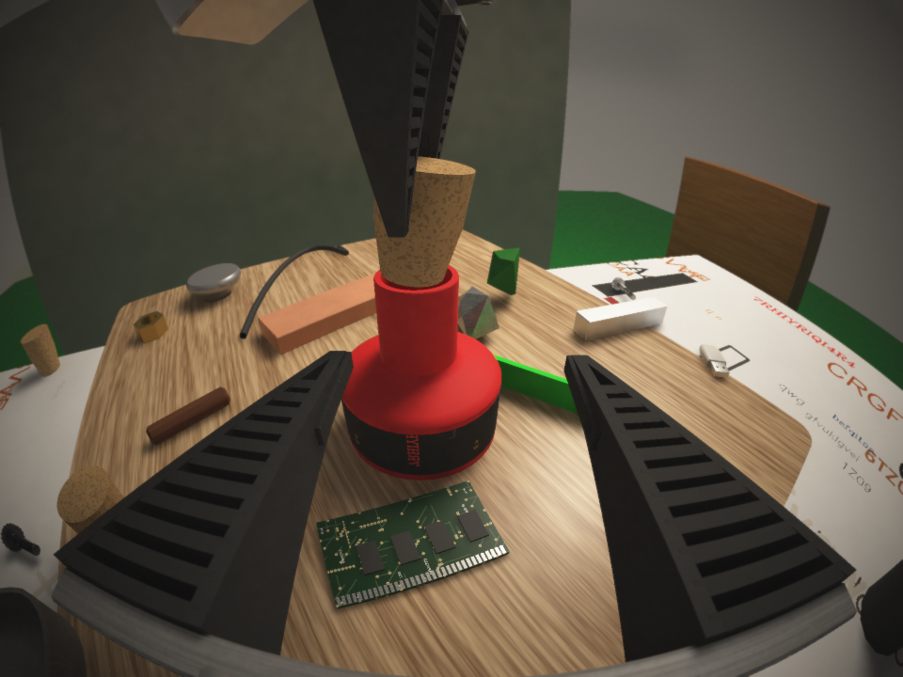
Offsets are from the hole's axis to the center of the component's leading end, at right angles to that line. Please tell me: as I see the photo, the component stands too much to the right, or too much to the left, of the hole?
Too much to the left
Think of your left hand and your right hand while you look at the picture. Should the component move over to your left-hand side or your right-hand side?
It should move over to the right-hand side.
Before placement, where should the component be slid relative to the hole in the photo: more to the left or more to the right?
It should be slid more to the right.
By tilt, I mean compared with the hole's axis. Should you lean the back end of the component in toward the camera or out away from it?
away
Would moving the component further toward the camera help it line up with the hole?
No
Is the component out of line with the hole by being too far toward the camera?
Yes
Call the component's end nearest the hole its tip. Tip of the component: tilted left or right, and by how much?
Left by 8°
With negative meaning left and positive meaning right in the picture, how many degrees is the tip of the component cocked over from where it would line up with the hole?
-8°
